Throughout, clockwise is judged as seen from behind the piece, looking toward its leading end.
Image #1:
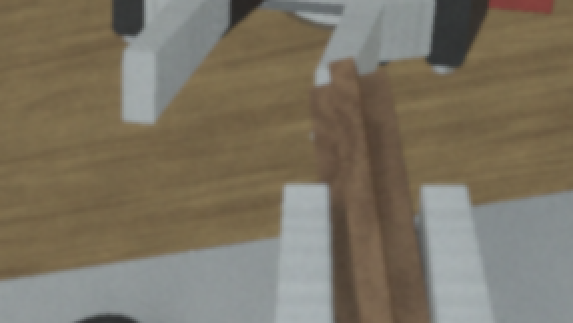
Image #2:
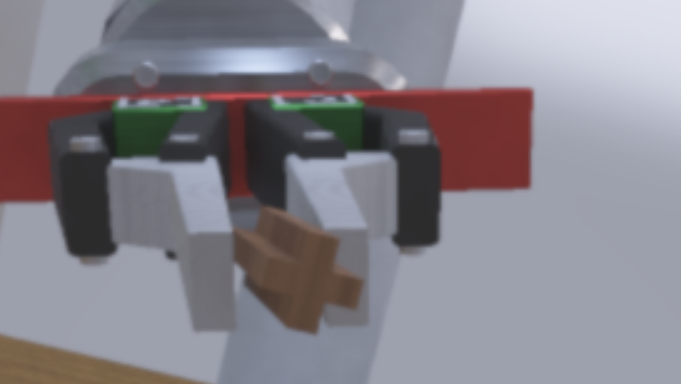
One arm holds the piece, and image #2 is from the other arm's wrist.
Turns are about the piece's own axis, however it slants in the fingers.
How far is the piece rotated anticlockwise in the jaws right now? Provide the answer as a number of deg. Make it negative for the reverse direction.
+16
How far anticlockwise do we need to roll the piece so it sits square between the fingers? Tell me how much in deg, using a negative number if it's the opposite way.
-16
